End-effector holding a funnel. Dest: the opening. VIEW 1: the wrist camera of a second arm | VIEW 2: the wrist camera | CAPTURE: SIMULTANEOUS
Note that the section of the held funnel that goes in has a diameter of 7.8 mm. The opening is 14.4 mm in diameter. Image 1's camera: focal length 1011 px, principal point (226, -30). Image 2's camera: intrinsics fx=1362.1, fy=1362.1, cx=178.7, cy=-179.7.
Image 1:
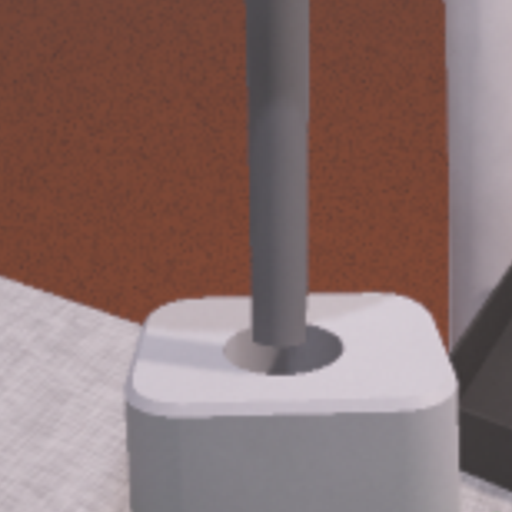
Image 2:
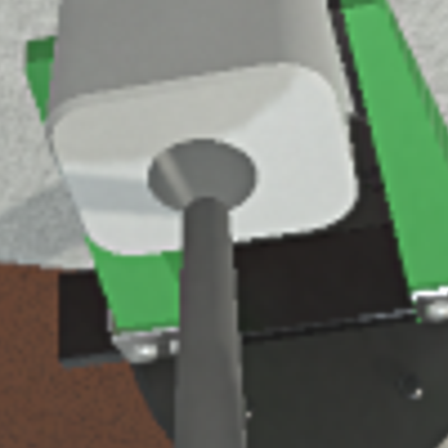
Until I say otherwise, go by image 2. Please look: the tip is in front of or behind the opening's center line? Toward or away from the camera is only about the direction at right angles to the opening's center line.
Behind

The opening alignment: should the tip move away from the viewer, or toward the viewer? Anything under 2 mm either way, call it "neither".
Toward

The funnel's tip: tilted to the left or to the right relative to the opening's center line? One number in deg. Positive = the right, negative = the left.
0

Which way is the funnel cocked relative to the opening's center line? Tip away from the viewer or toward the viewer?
Away

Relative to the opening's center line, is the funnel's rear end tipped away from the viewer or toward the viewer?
Toward
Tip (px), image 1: (279, 340)
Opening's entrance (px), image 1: (283, 347)
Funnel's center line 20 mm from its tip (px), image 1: (278, 162)
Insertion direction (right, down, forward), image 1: [0.05, 1.00, 0.06]
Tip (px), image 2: (206, 216)
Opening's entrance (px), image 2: (202, 178)
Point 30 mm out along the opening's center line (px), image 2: (204, 386)
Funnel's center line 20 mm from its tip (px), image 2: (208, 329)
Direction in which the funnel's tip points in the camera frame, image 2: [0.01, -0.38, 0.93]
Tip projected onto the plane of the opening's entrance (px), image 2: (206, 200)
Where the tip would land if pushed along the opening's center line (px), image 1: (280, 363)
